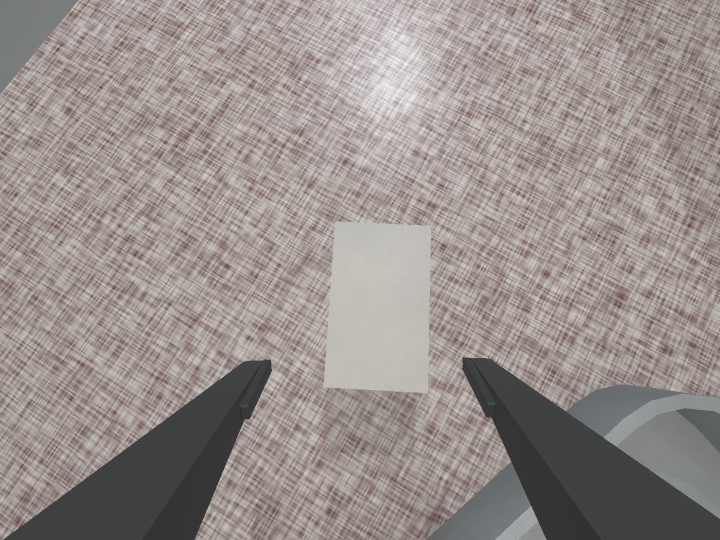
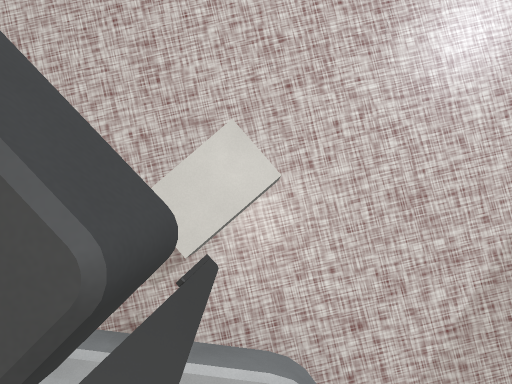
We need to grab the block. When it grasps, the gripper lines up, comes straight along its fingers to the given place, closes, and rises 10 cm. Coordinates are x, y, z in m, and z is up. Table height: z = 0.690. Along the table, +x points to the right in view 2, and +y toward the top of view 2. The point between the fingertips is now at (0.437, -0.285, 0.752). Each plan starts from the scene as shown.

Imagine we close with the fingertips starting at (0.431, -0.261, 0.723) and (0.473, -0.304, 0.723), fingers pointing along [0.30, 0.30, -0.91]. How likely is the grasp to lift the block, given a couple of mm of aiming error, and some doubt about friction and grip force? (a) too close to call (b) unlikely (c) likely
a

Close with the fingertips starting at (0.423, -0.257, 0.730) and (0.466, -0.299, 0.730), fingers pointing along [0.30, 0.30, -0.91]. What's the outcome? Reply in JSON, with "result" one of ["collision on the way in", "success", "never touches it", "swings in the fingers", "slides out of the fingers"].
{"result": "never touches it"}

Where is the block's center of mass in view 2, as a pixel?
(212, 189)
